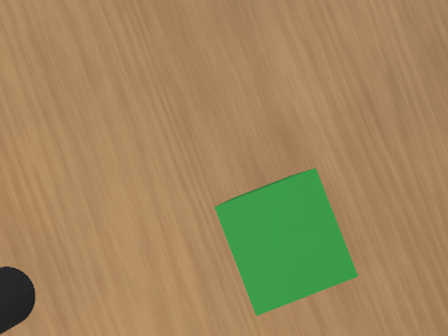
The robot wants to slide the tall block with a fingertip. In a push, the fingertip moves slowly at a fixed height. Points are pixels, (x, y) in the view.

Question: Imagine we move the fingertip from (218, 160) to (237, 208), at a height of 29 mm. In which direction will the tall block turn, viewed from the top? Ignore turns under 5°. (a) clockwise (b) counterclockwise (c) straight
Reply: b
